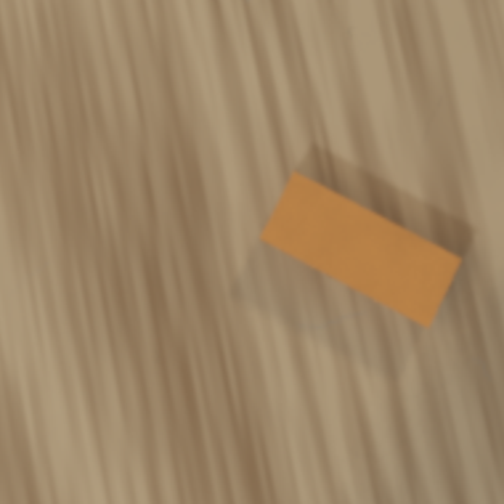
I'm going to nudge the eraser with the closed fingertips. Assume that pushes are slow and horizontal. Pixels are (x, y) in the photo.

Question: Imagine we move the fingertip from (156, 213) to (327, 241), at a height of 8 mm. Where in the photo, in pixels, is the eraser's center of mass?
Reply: (359, 248)

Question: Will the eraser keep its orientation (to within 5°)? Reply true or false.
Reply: true
